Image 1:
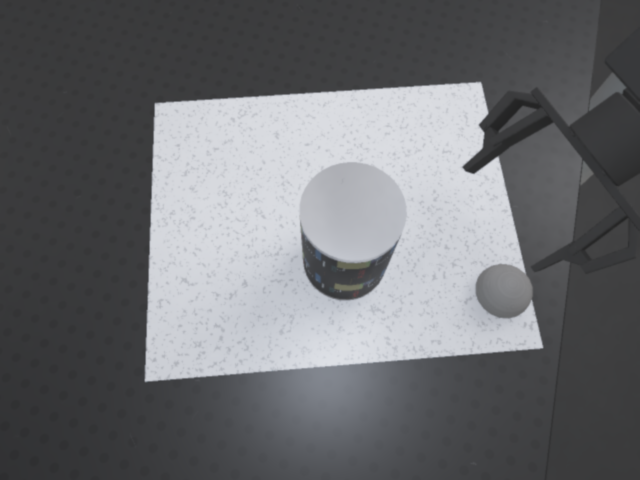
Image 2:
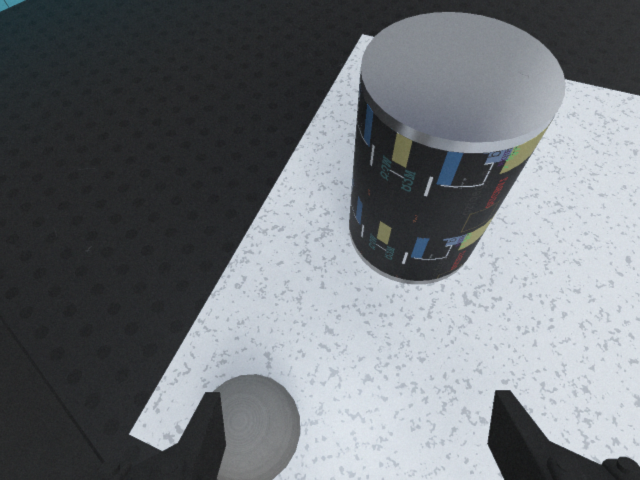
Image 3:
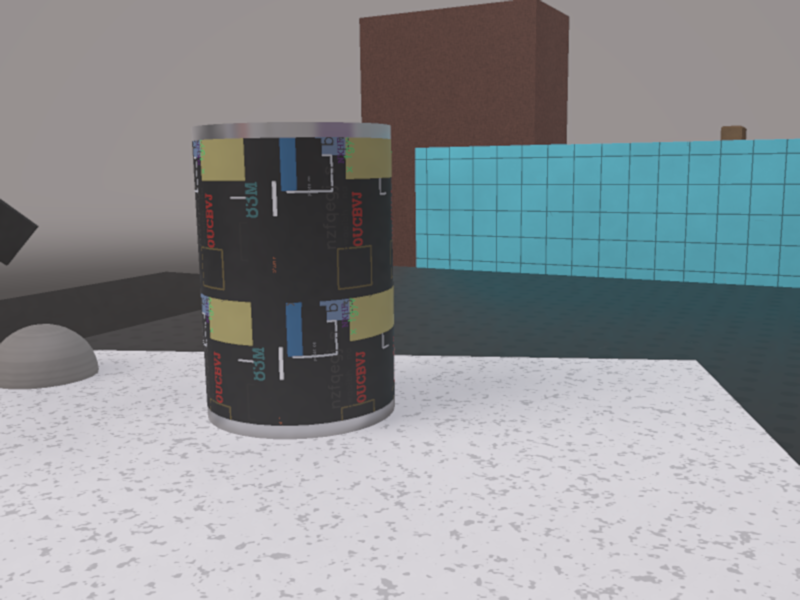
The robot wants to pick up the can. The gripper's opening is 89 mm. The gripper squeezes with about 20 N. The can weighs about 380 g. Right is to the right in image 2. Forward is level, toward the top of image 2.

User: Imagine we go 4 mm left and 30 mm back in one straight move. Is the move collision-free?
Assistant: Yes.
